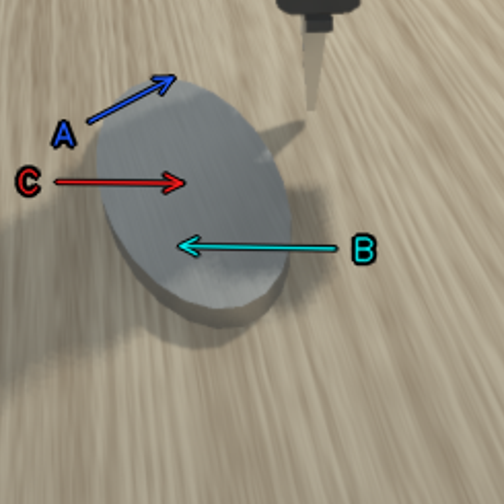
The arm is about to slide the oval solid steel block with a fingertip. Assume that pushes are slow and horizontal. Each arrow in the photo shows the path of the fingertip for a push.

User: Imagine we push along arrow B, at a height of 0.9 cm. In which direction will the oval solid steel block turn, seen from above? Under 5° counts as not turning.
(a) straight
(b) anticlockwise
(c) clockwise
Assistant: c
